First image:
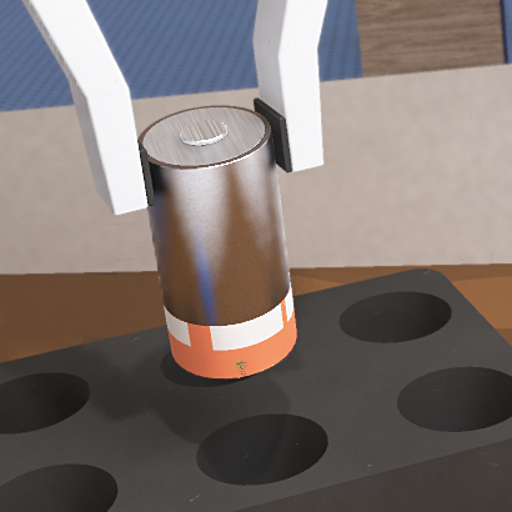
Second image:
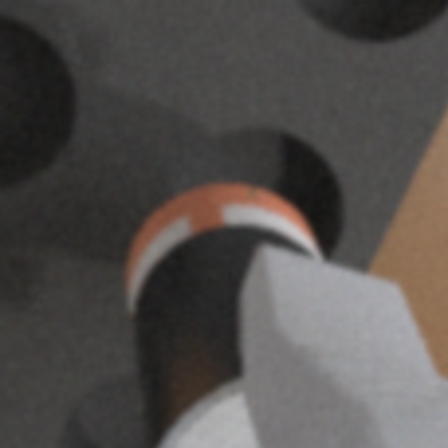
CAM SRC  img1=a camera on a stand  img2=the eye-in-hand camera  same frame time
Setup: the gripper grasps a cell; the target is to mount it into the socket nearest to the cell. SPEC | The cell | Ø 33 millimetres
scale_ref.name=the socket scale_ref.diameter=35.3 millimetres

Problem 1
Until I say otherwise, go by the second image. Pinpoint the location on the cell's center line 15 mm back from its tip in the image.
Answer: (233, 313)

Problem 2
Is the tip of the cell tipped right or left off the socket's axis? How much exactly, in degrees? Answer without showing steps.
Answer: Left, 7.5°

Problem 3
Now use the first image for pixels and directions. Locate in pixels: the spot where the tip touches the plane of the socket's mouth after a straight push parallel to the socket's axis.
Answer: (249, 440)

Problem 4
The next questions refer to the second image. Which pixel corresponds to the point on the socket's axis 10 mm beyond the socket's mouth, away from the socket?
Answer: (255, 231)

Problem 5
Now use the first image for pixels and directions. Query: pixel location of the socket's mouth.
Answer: (262, 448)

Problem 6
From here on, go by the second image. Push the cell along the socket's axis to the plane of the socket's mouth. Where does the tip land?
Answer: (224, 213)

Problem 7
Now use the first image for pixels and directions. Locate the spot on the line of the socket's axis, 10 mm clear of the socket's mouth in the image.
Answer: (257, 414)

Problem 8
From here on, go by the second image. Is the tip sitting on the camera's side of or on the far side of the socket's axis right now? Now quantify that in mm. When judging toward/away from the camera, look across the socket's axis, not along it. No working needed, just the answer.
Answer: Camera's side, 0.1 mm

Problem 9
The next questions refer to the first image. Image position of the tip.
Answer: (234, 340)

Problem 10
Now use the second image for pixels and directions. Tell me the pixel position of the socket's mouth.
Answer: (254, 213)

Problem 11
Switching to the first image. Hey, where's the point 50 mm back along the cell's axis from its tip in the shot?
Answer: (209, 174)

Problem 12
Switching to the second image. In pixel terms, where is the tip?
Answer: (222, 271)

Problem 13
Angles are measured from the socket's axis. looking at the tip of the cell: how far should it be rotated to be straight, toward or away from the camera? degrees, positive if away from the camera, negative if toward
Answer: +4.6°

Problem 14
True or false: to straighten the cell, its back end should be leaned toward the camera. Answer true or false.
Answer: true
